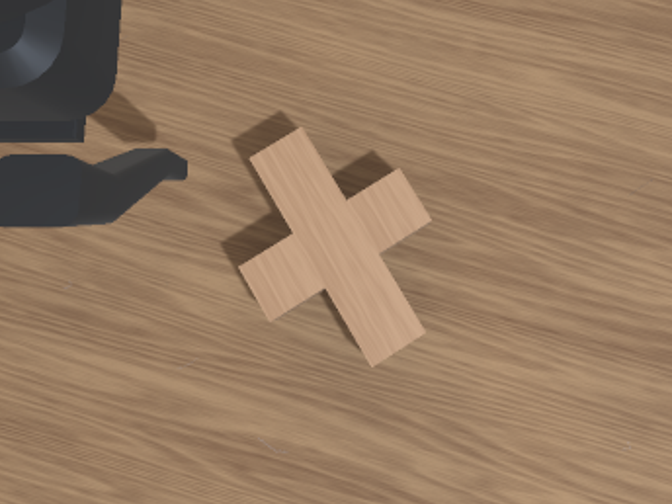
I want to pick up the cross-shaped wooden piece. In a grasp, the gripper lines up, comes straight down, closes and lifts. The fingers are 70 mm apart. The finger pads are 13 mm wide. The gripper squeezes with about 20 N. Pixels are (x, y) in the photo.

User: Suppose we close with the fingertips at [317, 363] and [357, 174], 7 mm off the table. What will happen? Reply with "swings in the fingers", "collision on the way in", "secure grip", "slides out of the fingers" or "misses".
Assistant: secure grip
